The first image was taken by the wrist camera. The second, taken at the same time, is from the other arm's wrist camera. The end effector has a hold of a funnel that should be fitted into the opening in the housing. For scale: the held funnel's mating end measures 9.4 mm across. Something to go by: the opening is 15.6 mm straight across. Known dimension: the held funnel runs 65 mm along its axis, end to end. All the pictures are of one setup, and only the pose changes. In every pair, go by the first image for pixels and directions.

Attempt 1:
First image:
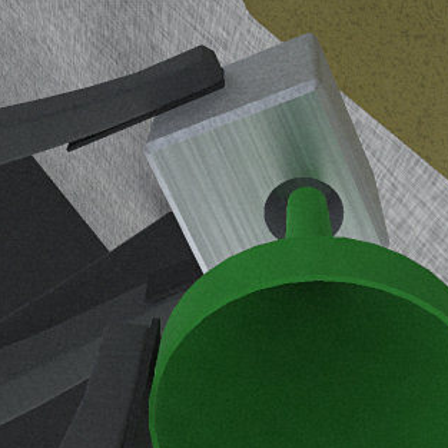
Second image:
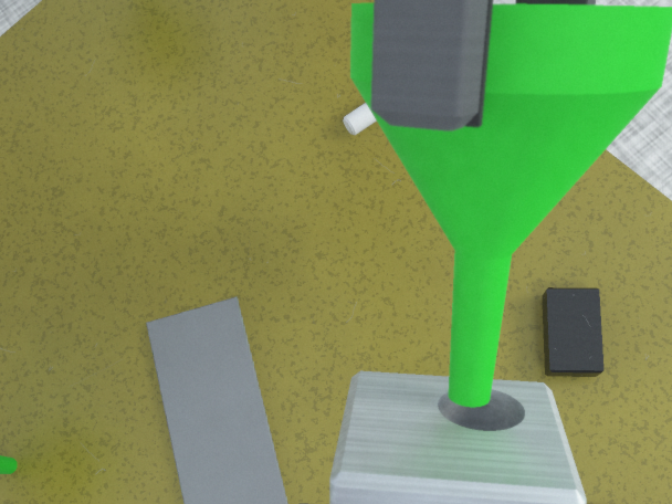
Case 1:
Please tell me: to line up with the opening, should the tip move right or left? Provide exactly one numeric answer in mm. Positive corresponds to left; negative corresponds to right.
0.8
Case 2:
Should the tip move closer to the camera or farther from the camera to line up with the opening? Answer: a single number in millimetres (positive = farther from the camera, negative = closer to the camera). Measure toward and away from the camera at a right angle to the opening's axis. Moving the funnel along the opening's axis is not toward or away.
2.6
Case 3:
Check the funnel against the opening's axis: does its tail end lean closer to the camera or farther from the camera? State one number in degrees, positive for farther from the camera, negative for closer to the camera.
0
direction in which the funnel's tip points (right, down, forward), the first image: [0.12, -0.36, 0.93]

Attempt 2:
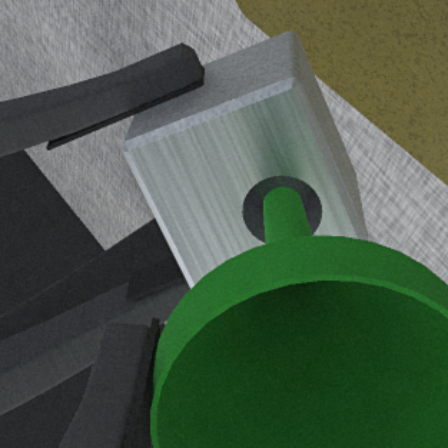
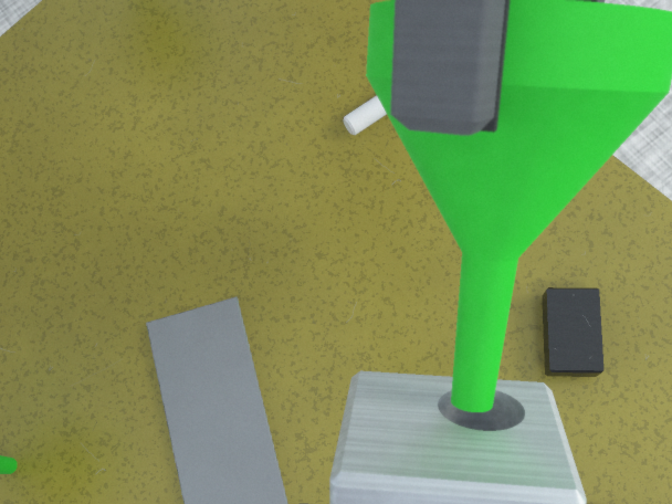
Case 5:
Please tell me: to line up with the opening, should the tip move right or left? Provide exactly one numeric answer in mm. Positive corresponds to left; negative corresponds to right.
0.1
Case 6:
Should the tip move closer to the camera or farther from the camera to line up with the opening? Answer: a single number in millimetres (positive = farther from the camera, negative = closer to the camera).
1.8
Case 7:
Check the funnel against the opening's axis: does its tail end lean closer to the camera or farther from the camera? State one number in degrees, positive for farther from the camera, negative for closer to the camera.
0
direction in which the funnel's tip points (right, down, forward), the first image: [0.04, -0.36, 0.93]
